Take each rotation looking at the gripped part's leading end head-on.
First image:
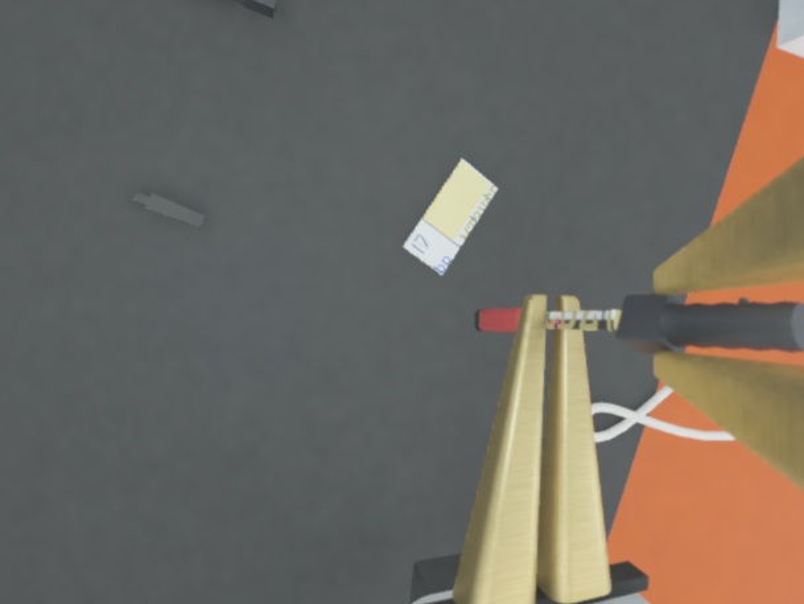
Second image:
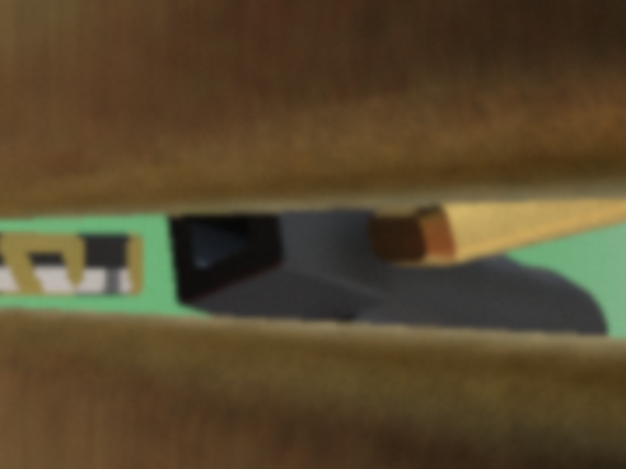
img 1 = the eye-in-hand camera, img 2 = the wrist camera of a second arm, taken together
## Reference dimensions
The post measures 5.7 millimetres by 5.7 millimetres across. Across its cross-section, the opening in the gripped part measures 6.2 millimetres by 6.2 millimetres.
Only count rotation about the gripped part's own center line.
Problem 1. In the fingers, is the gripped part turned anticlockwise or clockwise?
Anticlockwise

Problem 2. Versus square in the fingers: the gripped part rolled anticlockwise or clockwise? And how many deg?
Anticlockwise, 22.0°
